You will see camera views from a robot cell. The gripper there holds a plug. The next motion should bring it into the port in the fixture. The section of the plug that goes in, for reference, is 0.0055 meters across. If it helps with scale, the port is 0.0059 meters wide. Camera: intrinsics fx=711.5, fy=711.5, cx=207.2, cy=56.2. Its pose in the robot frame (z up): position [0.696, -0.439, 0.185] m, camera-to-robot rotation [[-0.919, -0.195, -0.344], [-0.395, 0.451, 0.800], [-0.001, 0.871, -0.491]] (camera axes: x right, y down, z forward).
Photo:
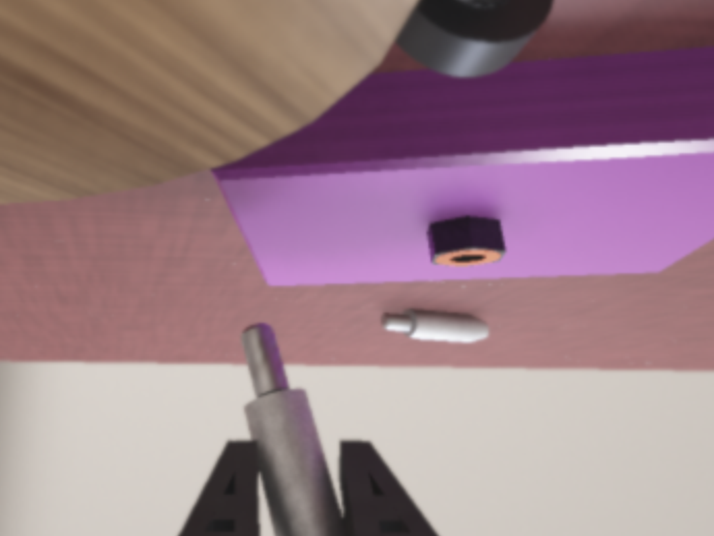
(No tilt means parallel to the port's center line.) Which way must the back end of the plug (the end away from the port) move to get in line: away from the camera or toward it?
Away from the camera

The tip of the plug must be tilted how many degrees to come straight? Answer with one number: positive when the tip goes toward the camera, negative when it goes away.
+5°

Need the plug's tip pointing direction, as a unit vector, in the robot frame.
[0.15, 0.22, -0.96]

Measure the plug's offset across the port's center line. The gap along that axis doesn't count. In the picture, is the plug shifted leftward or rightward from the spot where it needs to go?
It's shifted leftward.

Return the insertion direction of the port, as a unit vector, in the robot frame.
[0.00, 0.00, -1.00]

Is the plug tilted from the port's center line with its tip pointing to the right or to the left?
left

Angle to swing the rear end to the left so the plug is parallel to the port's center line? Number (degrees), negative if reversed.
15

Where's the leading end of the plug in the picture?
(255, 327)

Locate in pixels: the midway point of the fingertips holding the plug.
(298, 457)

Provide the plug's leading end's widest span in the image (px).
24 px

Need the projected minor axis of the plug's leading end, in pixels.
7 px

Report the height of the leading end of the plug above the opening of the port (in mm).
10.4 mm

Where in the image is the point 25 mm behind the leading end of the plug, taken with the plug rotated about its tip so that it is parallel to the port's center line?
(260, 510)

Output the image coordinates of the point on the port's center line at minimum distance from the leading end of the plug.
(479, 324)

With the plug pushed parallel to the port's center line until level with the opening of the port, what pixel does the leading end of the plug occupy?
(253, 262)
